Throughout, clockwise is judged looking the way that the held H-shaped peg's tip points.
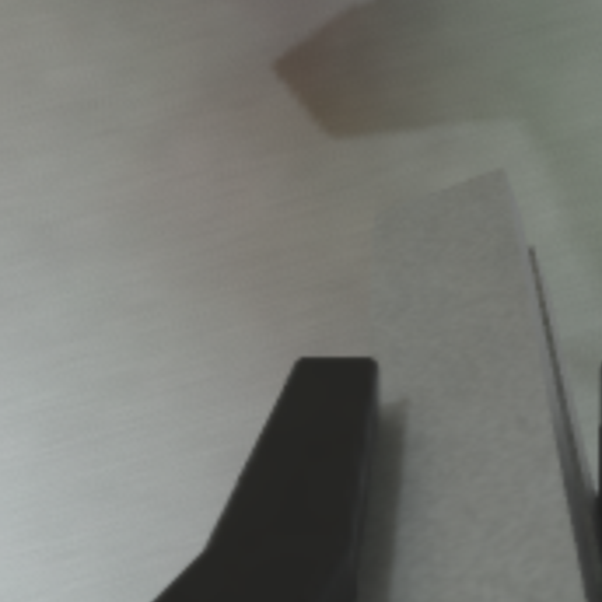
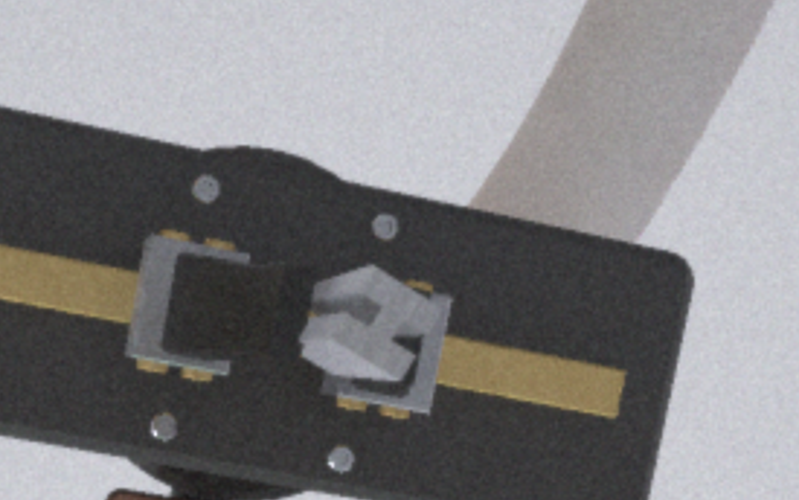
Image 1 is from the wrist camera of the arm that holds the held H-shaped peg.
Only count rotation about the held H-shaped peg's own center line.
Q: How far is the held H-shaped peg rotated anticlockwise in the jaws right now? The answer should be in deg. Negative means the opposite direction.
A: +20
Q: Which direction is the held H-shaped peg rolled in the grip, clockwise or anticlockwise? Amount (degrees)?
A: Anticlockwise, 20 deg
